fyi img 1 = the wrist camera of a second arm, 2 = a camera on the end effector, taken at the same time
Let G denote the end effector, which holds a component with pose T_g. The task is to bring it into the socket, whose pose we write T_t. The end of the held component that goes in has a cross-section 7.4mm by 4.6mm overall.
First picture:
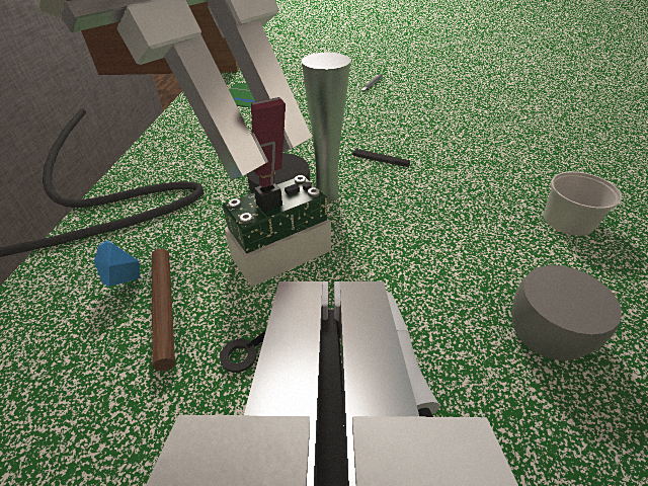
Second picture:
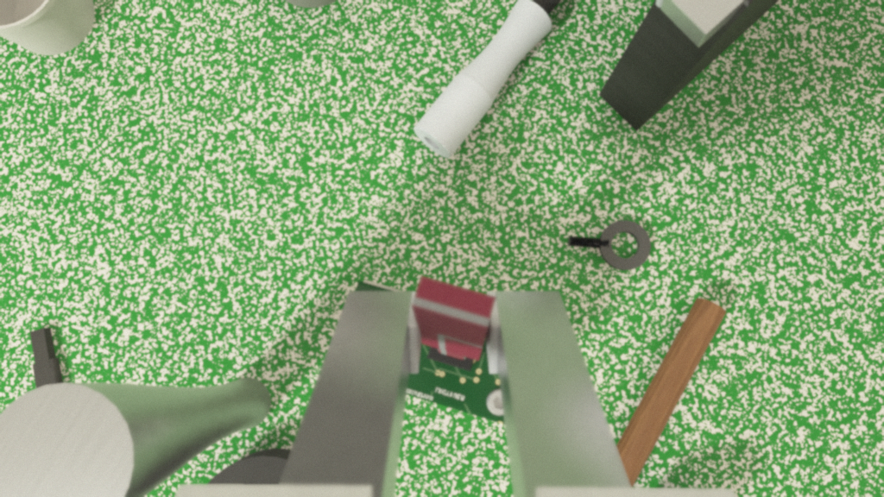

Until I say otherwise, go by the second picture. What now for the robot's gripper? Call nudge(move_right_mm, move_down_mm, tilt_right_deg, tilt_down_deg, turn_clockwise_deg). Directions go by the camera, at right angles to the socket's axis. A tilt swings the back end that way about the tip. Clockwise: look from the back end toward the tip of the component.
nudge(-0.1, 0.0, 0, 11, 0)

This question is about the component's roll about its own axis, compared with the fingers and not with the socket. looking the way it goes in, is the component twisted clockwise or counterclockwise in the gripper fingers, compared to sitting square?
clockwise

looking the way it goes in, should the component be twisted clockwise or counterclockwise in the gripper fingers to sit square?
counterclockwise
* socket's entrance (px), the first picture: x=267, y=188
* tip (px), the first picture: x=266, y=183
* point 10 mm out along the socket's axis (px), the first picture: x=265, y=172
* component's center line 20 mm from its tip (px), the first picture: x=267, y=152
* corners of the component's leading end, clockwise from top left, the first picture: x=258, y=182, x=270, y=179, x=274, y=184, x=262, y=188
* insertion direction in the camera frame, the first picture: [0.01, 0.72, 0.69]
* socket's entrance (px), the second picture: x=453, y=347
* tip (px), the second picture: x=453, y=347
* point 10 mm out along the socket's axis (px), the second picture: x=453, y=348
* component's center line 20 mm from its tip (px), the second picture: x=453, y=331
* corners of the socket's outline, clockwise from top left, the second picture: x=442, y=334, x=470, y=343, x=465, y=361, x=436, y=352
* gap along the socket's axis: 3.0 mm
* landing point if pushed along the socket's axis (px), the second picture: x=453, y=347
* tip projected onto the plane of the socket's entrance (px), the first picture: x=267, y=188
